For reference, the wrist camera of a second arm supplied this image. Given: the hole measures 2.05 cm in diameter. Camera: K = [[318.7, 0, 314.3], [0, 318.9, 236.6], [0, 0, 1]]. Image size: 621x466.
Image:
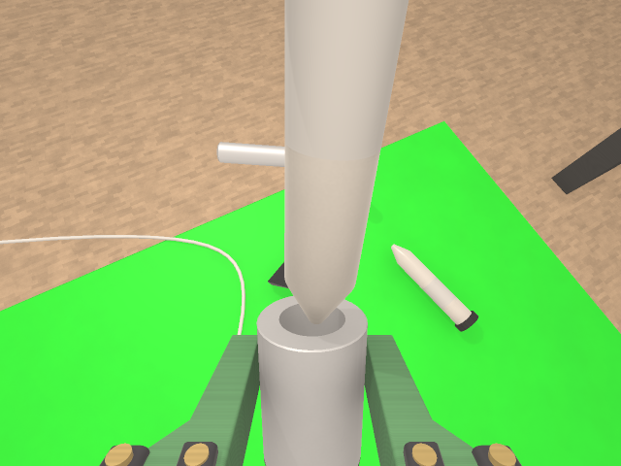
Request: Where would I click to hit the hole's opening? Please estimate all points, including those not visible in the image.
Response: [312, 317]
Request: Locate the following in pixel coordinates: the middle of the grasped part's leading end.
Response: [316, 317]
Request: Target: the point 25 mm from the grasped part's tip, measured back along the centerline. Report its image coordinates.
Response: [322, 254]
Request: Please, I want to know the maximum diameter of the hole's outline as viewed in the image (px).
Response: 66
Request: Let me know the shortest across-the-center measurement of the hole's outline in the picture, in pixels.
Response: 34
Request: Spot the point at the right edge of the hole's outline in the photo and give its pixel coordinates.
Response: [345, 317]
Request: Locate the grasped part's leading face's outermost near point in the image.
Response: [316, 324]
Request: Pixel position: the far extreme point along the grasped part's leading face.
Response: [316, 311]
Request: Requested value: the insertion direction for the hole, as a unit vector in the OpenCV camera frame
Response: [0.00, 0.96, 0.27]
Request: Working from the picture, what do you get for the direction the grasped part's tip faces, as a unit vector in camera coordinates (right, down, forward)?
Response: [-0.06, 0.81, 0.59]
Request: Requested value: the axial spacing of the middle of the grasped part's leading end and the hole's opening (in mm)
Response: 1
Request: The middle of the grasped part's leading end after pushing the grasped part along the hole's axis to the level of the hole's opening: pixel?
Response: [316, 320]
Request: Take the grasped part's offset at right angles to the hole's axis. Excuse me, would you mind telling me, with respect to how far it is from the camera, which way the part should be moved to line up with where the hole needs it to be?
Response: Farther from the camera
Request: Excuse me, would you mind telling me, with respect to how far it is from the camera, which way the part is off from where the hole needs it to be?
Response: Too near the camera
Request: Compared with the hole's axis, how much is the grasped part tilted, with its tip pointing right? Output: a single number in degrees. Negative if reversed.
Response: -3
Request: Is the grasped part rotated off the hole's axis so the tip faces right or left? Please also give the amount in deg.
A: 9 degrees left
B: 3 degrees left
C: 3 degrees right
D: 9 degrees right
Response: B
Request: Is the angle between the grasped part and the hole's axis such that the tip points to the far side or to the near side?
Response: Far side
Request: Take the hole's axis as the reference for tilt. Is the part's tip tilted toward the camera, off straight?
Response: No.
